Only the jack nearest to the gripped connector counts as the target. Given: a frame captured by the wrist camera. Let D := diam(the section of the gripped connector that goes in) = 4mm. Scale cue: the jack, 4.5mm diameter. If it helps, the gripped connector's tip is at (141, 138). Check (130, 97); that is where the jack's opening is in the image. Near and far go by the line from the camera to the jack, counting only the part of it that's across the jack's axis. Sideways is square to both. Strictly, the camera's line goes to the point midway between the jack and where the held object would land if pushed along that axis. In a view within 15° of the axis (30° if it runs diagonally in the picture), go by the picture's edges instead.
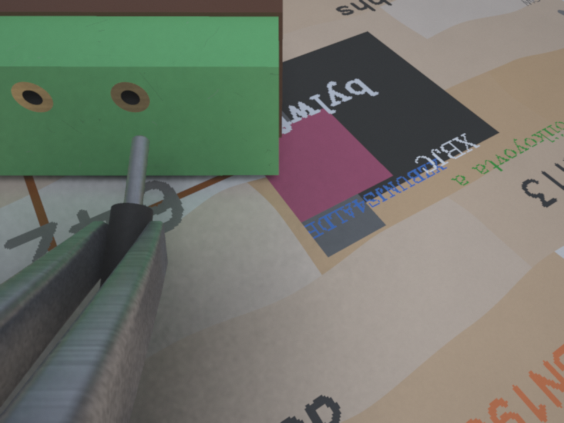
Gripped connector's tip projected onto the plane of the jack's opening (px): (148, 111)
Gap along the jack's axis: 9.5 mm
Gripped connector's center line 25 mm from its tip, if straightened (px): (117, 226)
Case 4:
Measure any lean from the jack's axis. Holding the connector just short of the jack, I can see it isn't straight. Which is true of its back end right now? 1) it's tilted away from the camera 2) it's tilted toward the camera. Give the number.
1
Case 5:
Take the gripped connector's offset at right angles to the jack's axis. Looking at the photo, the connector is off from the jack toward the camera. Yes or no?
No
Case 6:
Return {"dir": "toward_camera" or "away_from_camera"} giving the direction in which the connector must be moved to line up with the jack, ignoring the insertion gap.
{"dir": "toward_camera"}
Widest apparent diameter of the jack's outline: 20 px
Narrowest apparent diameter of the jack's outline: 14 px
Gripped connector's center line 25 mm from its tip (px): (128, 240)
